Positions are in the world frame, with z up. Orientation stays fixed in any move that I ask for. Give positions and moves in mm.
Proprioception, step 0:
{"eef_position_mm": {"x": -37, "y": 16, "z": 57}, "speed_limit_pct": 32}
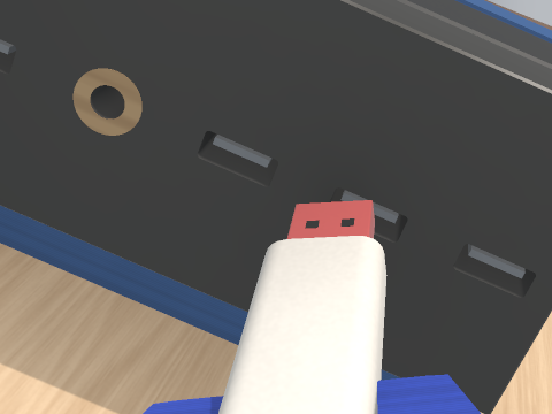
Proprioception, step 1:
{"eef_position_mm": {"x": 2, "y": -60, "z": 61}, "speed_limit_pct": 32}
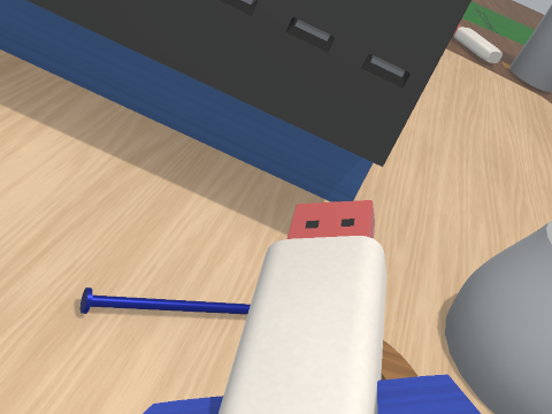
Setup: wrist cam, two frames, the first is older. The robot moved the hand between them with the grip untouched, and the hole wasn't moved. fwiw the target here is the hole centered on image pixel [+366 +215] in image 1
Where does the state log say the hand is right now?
{"x": 2, "y": -60, "z": 61}

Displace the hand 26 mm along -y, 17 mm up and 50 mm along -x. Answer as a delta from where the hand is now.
{"x": -50, "y": -26, "z": 17}

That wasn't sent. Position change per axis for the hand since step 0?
{"x": 39, "y": -76, "z": 4}
